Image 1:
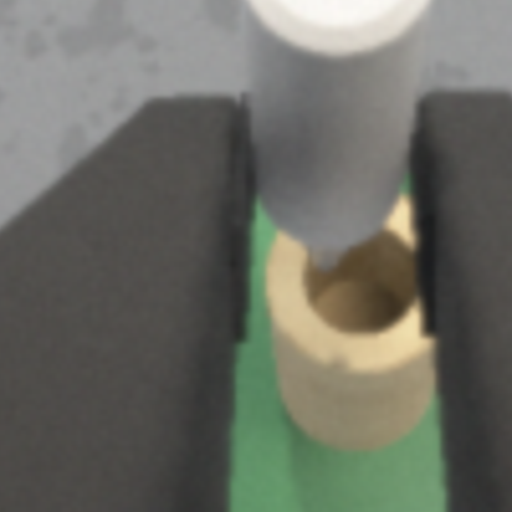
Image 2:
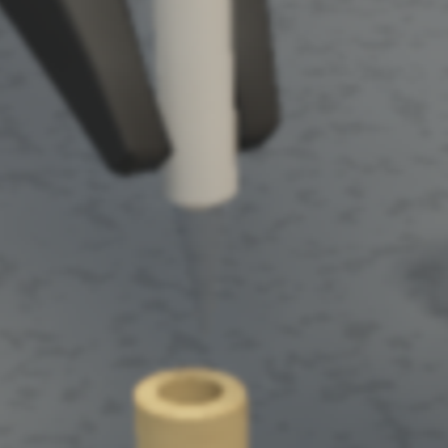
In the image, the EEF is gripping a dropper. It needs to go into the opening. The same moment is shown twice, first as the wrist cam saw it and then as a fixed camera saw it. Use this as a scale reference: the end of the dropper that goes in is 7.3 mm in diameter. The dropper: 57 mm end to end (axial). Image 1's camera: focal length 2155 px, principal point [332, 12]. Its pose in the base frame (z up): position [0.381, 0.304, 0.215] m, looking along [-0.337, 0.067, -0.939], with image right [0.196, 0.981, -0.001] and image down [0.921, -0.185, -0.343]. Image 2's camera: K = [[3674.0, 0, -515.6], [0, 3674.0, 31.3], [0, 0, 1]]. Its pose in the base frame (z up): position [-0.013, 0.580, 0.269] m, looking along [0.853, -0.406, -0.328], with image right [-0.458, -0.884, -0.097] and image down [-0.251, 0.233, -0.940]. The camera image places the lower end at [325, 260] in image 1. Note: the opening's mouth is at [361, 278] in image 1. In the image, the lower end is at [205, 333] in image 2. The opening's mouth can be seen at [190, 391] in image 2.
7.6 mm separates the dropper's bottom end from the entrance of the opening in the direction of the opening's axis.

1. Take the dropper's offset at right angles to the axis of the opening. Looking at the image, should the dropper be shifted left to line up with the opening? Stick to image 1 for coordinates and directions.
No
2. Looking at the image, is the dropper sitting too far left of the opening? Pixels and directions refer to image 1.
Yes
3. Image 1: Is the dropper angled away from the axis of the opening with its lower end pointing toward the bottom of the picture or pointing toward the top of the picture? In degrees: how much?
down, 1 degree
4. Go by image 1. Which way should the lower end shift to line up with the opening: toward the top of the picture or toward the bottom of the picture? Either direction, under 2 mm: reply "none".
none
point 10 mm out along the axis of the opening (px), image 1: [363, 246]
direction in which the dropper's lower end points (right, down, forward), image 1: [-0.01, 0.36, 0.93]
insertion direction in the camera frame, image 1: [0.00, 0.34, 0.94]
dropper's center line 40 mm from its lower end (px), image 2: [193, 50]
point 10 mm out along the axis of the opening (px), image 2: [187, 322]
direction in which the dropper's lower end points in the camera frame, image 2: [0.11, 0.93, 0.35]
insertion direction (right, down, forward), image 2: [0.10, 0.94, 0.33]
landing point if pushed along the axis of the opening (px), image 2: [207, 385]
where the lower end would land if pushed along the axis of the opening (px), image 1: [325, 284]
